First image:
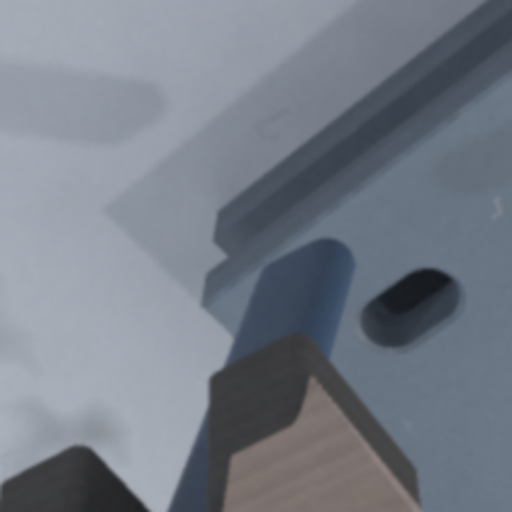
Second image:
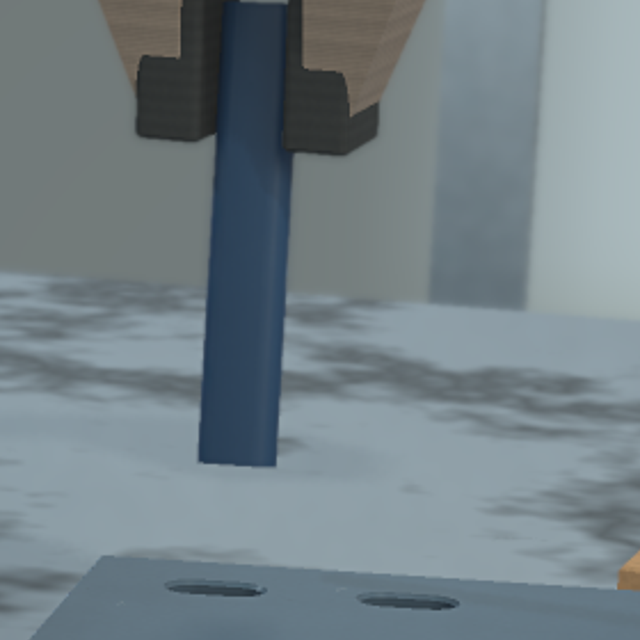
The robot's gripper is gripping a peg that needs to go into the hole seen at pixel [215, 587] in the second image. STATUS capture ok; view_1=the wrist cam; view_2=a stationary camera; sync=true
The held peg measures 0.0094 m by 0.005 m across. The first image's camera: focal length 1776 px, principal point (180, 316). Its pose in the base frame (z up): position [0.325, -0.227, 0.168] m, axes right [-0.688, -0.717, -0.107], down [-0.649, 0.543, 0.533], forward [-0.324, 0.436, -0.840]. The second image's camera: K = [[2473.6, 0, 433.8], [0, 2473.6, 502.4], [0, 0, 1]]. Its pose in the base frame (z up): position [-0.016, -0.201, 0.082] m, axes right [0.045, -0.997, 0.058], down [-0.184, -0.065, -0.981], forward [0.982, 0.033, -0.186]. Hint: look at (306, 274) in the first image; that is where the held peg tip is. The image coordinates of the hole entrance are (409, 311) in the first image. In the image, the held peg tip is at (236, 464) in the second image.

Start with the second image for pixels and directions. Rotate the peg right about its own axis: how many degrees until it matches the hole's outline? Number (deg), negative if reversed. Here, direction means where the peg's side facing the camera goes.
10

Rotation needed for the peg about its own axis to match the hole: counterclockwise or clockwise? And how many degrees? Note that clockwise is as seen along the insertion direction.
counterclockwise, 10°
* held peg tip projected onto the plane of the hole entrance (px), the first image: (312, 211)

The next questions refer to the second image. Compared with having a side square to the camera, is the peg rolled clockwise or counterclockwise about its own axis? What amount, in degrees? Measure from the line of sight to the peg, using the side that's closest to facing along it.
clockwise, 16°
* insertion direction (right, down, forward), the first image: [0.11, -0.53, 0.84]
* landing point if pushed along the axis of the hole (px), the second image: (232, 561)
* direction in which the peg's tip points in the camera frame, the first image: [0.20, -0.44, 0.87]

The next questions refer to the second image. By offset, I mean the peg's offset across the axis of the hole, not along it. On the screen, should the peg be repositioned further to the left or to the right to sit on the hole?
It should be repositioned further to the left.

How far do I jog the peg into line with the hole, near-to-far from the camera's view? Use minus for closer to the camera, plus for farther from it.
-14 mm
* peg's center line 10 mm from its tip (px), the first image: (289, 323)
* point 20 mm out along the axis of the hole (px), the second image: (222, 412)

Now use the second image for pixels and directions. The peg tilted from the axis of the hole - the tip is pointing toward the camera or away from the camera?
toward

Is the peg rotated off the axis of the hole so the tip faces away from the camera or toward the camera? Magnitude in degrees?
toward, 8°
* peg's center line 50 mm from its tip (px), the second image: (261, 35)
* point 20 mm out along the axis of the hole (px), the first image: (410, 431)

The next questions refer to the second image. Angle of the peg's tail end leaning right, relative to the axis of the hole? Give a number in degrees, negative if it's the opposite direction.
1
